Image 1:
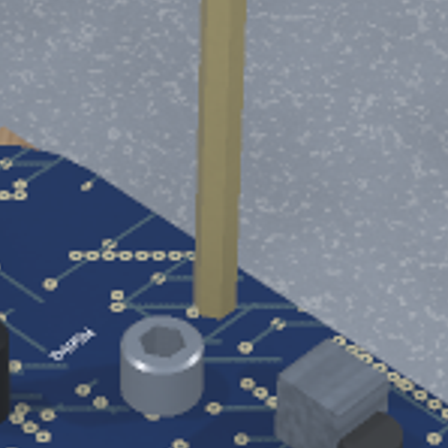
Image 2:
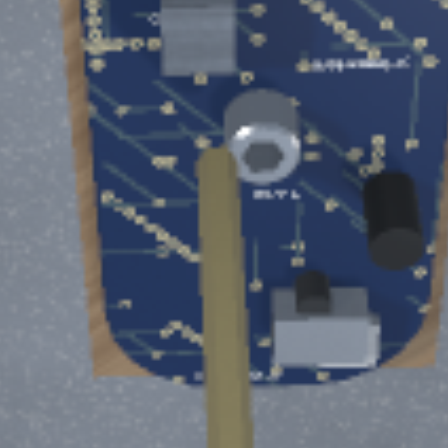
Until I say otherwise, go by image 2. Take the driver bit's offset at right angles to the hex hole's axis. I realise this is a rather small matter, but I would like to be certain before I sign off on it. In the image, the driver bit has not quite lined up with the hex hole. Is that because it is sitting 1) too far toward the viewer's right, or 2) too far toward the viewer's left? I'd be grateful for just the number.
2
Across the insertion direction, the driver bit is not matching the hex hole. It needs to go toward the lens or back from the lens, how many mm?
Back from the lens, 2 mm.
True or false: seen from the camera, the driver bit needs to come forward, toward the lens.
False
